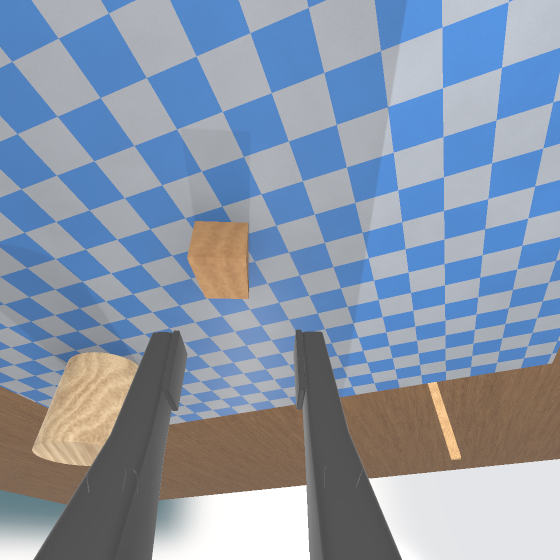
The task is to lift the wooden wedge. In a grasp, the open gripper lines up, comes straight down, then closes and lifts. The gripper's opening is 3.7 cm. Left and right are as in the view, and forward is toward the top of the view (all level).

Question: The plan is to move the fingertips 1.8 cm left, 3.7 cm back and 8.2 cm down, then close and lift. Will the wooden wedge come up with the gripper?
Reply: Yes

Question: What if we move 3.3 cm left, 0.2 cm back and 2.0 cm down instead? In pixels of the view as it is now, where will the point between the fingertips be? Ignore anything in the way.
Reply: [156, 299]

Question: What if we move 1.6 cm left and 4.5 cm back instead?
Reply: [210, 397]

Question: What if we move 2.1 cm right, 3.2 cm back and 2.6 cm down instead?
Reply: [295, 329]

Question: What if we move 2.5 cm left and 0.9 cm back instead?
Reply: [170, 357]

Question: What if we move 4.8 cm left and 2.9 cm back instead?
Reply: [125, 383]

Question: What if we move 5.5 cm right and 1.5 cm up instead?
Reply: [415, 381]

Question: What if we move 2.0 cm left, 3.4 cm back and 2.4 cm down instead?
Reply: [203, 336]

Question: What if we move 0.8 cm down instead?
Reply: [240, 321]
